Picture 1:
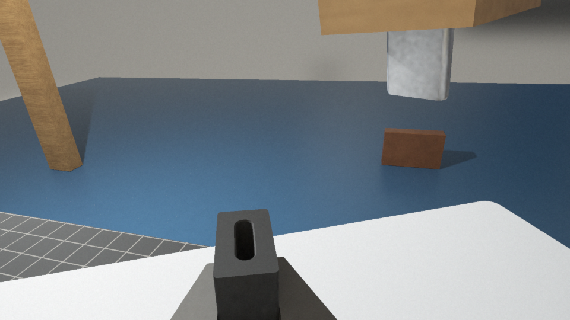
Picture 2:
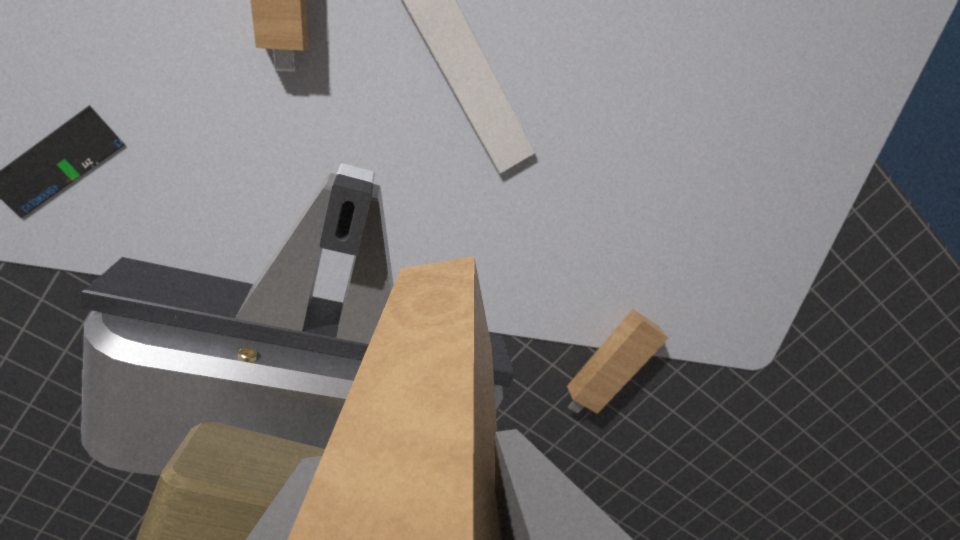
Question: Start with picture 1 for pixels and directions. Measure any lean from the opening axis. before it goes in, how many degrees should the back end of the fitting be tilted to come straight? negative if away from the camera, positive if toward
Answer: -2°

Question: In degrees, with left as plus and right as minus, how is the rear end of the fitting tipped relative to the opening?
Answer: +9°

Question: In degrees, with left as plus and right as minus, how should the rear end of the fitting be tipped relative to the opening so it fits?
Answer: -9°

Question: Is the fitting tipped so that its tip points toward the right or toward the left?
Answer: Its tip points toward the right.

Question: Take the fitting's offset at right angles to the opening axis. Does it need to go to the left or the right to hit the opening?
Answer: left

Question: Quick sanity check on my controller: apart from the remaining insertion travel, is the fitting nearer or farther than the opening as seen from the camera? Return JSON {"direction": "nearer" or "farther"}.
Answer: {"direction": "farther"}

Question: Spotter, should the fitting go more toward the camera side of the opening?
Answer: Yes
